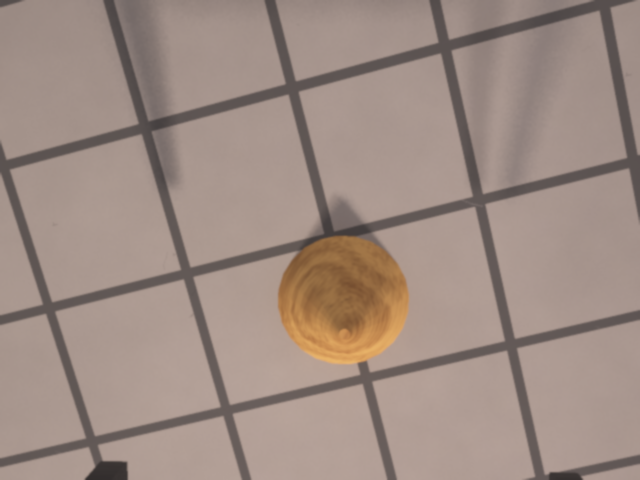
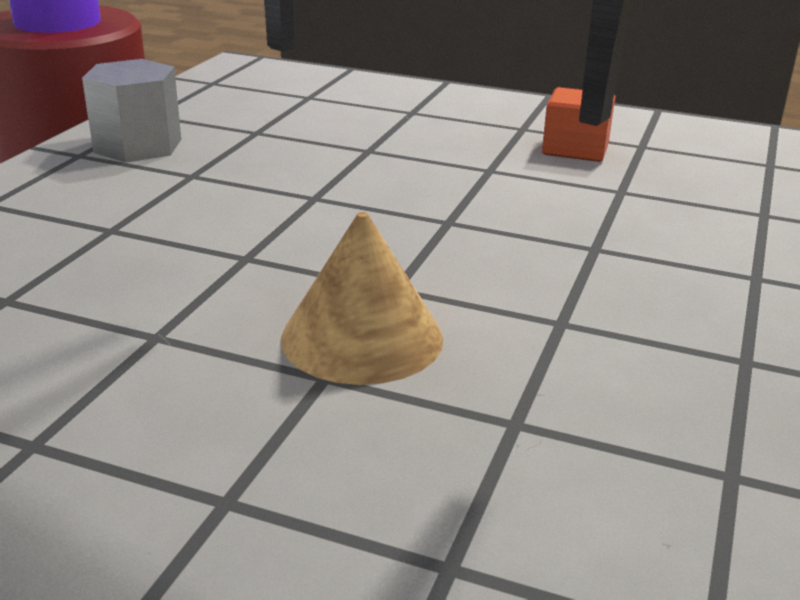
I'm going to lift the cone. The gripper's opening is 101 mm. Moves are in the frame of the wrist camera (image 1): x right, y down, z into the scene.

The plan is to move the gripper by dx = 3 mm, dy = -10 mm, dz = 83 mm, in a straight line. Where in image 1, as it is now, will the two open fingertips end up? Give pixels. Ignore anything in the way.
(211, 354) and (463, 358)

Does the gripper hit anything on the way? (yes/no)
yes

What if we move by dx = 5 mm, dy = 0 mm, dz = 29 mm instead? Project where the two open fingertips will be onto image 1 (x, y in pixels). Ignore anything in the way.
(182, 426) and (522, 434)

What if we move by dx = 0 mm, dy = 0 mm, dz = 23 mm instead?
(157, 434) and (512, 443)
